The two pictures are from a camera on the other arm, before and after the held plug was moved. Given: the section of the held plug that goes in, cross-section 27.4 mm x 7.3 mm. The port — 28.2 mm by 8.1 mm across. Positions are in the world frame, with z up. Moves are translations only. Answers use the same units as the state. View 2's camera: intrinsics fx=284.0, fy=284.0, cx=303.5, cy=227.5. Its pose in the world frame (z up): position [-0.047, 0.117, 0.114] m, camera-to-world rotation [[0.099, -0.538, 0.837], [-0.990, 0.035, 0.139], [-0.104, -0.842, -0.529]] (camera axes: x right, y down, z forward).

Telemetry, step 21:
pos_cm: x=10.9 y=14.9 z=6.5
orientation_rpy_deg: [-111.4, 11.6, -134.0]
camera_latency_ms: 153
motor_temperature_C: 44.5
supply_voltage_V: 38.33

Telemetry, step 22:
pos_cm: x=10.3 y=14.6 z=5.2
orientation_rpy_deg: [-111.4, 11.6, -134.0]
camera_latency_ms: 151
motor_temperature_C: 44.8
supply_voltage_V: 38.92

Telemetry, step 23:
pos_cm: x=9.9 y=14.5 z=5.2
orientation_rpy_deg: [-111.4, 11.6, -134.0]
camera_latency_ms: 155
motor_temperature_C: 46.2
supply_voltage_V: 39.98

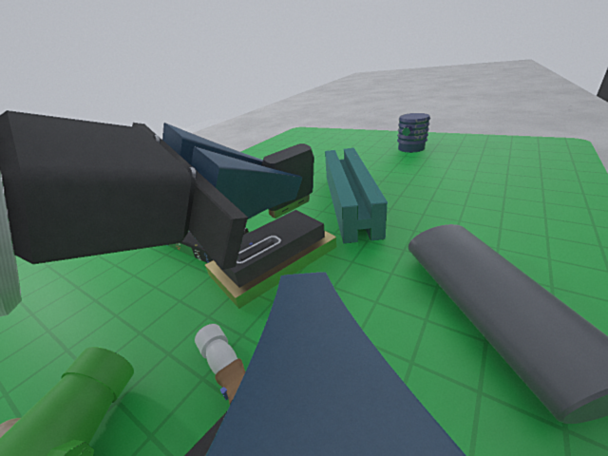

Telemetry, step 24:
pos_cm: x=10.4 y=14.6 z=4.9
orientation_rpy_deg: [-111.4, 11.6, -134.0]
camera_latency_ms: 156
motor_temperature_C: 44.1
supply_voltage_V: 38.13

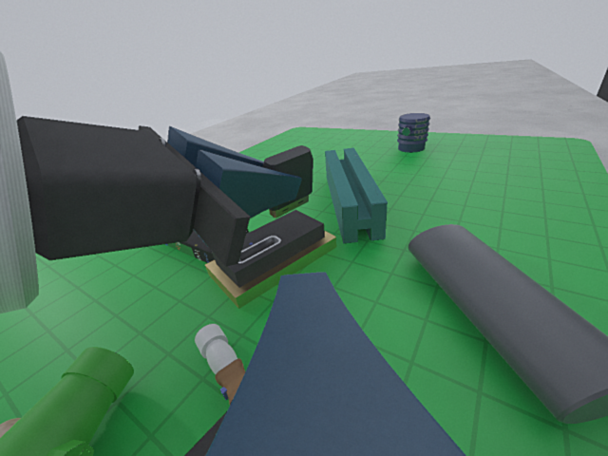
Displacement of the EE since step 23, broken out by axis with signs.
x=0.5 y=0.1 z=-0.3
